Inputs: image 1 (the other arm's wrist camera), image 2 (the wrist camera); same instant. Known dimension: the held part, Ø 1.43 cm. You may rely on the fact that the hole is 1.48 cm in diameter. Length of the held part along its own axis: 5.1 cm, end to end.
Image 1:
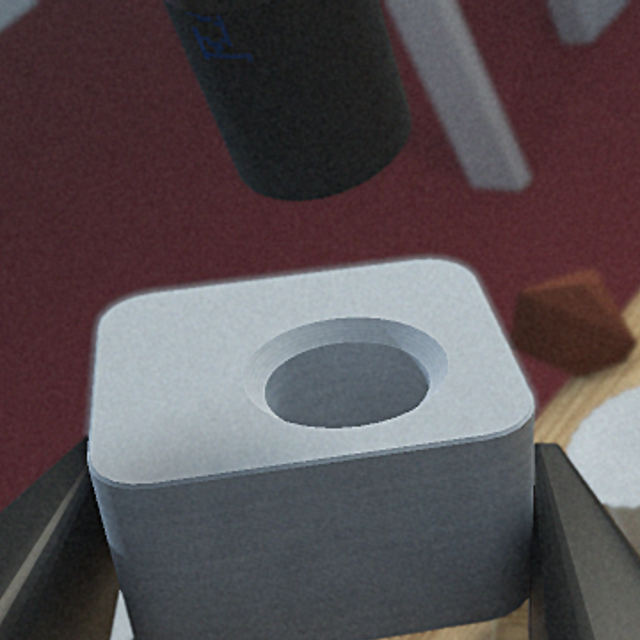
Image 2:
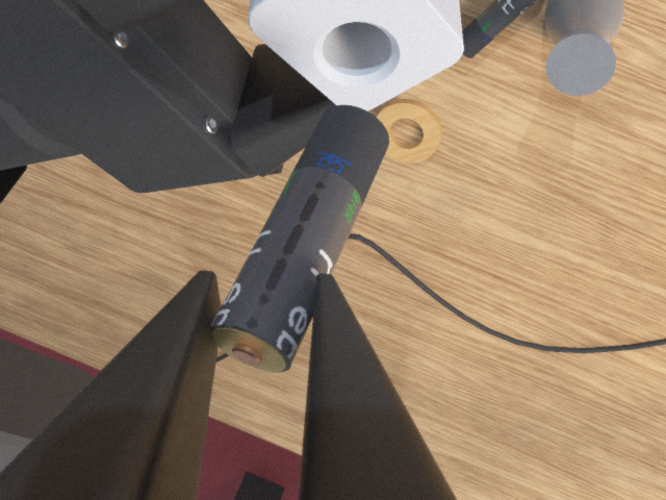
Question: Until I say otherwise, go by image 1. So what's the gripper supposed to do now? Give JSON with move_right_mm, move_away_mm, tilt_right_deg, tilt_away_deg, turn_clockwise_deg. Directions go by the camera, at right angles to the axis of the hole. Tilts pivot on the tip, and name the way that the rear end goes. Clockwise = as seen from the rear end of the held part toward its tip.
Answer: {"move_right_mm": 0.0, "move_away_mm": 0.0, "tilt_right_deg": 12, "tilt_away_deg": 15, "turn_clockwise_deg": 0}
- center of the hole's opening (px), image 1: (345, 368)
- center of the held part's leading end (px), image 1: (323, 142)
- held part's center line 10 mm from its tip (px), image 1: (284, 32)
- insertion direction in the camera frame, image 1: [0.05, 0.81, 0.58]
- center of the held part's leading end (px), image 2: (355, 131)
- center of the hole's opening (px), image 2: (356, 55)
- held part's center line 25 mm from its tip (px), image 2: (307, 229)
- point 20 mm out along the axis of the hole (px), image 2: (355, 127)
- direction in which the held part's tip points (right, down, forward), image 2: [0.36, -0.79, 0.50]
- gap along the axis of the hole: 20.9 mm
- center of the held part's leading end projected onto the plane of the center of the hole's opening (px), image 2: (356, 55)
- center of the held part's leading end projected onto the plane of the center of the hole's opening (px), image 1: (345, 368)
